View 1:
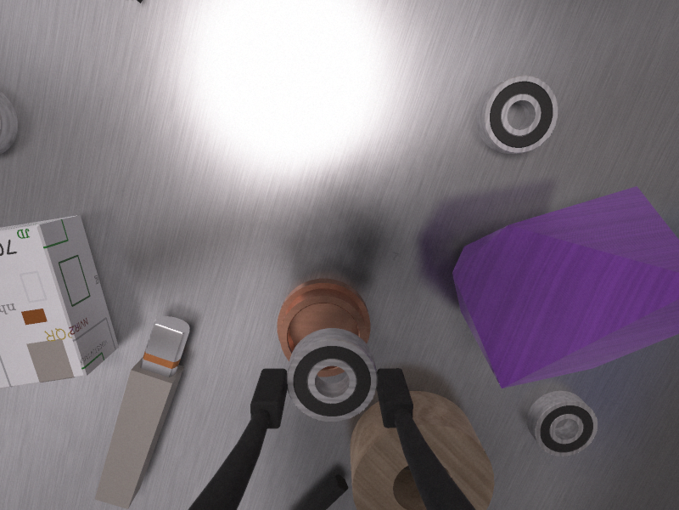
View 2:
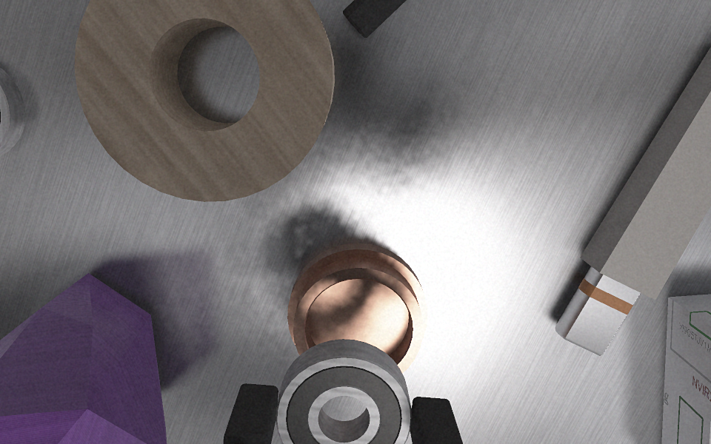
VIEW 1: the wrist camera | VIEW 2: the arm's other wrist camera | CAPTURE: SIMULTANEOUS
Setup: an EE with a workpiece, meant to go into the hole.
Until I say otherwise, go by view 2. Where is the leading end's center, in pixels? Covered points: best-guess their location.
[344, 398]

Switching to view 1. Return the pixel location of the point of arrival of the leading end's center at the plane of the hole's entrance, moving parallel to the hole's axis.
[332, 329]

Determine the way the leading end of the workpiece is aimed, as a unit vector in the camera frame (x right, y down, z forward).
[-0.02, -0.22, 0.97]

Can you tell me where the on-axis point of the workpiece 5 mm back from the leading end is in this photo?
[332, 377]

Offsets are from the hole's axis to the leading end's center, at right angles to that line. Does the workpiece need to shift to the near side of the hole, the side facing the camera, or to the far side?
far

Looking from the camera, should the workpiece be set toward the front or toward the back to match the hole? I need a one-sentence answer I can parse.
It should be set toward the back.

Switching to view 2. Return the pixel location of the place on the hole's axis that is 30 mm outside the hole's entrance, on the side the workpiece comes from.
[361, 394]

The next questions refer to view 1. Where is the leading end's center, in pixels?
[332, 368]

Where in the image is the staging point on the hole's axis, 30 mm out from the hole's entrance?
[321, 382]

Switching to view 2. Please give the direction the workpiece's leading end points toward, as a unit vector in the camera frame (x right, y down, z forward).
[-0.02, -0.22, 0.97]

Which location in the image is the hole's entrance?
[358, 330]

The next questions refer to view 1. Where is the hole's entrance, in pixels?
[323, 337]

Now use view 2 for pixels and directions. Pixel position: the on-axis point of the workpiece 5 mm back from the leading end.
[344, 412]

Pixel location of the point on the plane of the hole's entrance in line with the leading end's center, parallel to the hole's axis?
[344, 340]
